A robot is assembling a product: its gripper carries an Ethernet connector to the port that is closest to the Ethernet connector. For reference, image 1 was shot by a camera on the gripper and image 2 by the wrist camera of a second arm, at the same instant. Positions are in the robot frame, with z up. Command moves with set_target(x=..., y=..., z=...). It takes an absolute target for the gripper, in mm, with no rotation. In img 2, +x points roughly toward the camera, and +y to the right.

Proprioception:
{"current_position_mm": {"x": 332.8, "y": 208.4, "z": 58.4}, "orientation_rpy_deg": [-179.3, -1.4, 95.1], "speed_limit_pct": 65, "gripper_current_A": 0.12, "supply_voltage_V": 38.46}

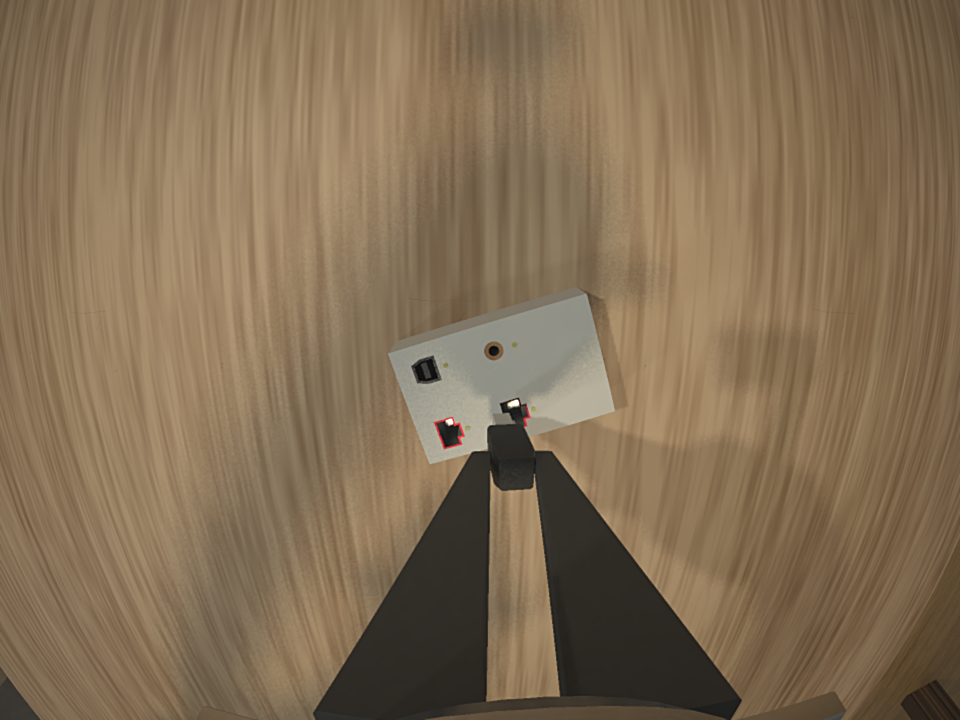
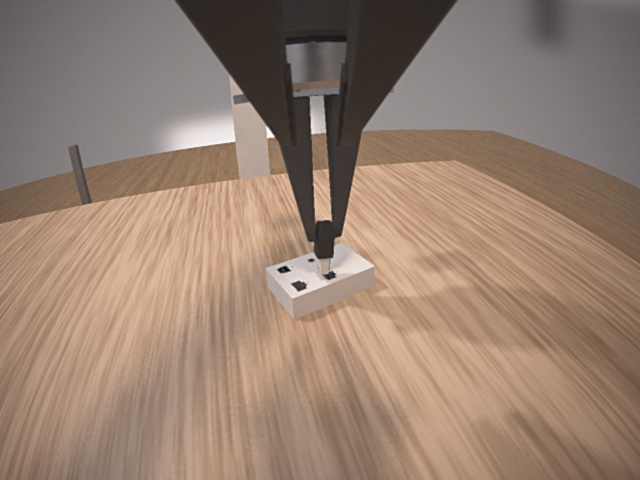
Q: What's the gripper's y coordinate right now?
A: 208.4

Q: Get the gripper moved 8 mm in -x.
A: set_target(x=324.8, y=208.4, z=58.4)
